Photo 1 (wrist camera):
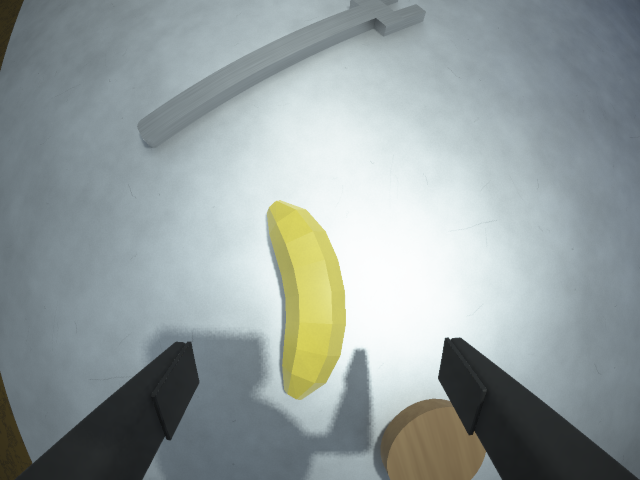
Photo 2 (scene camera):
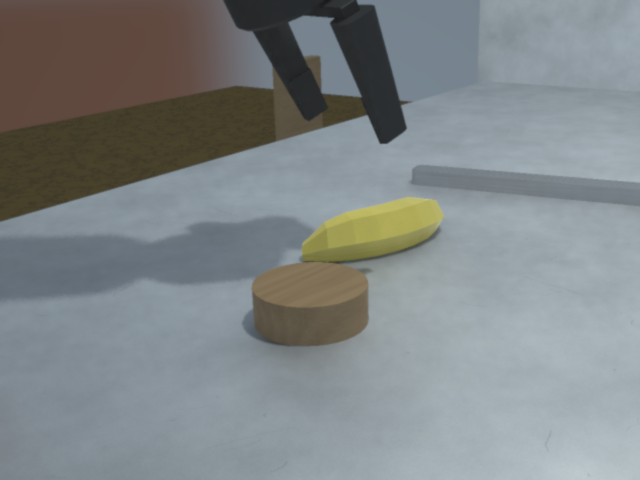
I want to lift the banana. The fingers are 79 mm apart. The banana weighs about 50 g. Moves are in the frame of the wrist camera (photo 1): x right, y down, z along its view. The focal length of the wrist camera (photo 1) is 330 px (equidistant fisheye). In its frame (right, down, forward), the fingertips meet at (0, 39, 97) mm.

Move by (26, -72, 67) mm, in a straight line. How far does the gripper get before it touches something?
All the way

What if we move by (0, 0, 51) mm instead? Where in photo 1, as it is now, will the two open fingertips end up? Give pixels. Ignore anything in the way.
(234, 324) and (403, 321)

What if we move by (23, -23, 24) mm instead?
(273, 283) and (474, 277)
